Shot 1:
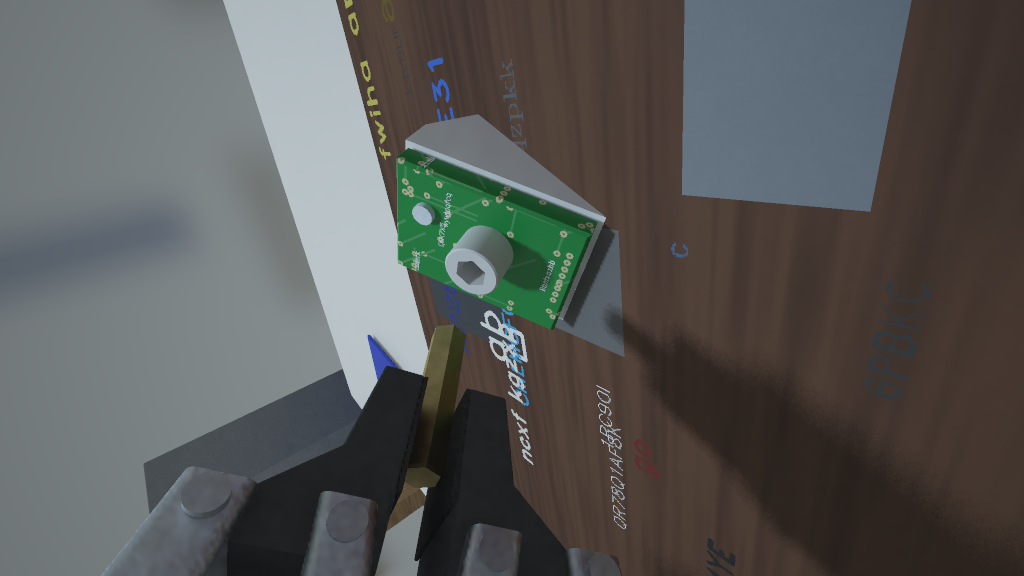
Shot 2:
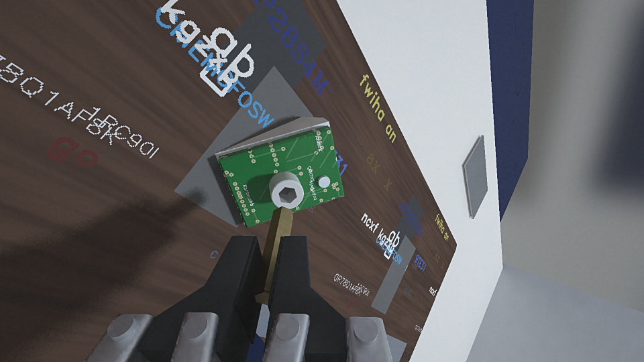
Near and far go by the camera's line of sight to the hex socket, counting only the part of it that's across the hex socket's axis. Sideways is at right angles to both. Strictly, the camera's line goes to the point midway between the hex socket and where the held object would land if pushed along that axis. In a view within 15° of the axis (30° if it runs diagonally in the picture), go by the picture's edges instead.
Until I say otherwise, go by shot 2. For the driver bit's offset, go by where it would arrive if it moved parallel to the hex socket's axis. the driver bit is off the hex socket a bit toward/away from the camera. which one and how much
toward, 2.3 mm

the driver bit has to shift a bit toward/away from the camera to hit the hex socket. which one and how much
away, 2.3 mm

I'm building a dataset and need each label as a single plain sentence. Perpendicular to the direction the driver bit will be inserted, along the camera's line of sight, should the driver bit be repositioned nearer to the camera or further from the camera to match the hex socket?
It should be repositioned further from the camera.

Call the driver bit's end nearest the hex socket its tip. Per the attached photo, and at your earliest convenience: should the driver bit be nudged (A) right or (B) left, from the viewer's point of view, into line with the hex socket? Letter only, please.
A

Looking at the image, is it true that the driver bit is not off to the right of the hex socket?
Yes

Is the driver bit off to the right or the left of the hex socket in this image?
The left

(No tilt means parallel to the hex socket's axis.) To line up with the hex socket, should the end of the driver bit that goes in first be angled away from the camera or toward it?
away

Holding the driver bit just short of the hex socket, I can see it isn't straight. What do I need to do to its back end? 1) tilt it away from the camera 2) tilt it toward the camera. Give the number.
2

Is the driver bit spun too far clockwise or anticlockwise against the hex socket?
clockwise

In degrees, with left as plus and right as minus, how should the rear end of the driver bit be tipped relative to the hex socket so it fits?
-18°

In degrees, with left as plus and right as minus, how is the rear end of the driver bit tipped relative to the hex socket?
+18°
